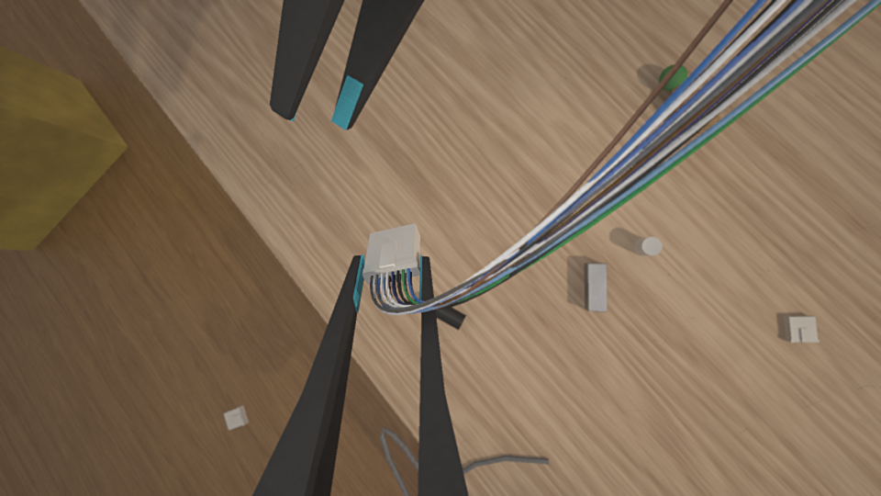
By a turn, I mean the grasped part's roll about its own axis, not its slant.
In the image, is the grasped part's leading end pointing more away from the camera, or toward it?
away
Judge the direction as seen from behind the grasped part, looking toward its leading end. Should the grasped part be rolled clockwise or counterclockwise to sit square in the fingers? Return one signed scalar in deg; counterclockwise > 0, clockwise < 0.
-18
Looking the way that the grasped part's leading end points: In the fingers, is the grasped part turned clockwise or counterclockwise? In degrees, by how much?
18° counterclockwise
